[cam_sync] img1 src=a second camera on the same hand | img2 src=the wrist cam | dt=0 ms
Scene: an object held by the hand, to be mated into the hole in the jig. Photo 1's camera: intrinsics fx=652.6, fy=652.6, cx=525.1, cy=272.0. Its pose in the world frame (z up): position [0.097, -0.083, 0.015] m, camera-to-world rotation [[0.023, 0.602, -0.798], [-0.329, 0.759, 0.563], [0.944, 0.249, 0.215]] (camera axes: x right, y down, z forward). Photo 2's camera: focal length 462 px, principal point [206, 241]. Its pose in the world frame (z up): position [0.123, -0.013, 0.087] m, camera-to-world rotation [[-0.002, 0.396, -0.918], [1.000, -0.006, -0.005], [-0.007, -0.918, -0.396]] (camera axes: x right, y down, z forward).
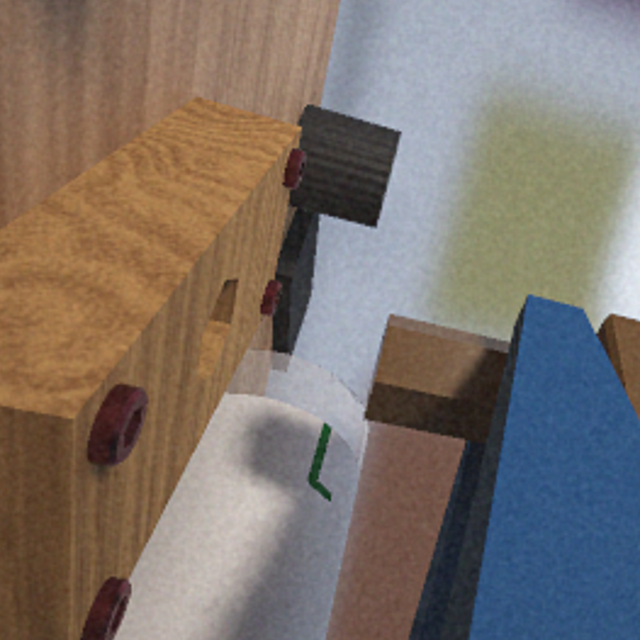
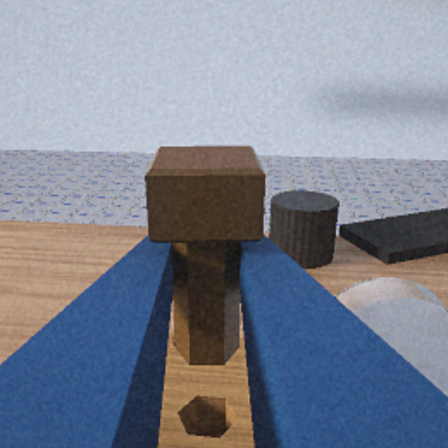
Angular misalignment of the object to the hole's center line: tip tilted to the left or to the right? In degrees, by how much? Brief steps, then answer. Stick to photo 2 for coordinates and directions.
Tip at [207, 347]
30 mm back along its center line: [206, 233]
If it were straight, that would be at [206, 233]
The difference has a component of 0.0 px to the right
At about 4.61 px/mm, that's 0.0 / 4.61 = 0.0 mm
Its tail end leans asin(0.0 / 30) = 0° that way
So: 0°
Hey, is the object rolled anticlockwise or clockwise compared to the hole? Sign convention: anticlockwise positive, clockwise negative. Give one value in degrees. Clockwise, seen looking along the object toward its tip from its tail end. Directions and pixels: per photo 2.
+8
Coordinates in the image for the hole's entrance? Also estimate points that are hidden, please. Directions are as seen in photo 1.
[218, 329]
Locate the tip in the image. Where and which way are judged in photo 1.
[376, 364]
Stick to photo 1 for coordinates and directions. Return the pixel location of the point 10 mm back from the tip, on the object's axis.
[445, 379]
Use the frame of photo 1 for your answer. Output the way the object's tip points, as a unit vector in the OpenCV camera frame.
[-0.94, -0.25, -0.22]
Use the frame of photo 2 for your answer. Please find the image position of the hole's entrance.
[207, 415]
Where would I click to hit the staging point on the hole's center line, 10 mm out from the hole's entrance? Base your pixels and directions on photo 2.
[207, 385]
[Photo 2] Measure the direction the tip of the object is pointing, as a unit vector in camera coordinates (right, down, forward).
[0.01, 0.92, 0.40]
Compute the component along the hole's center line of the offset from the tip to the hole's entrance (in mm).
21.5
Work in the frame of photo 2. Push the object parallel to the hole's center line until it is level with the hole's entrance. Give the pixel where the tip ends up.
[207, 415]
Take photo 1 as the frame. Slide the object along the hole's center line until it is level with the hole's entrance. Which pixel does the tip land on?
[218, 329]
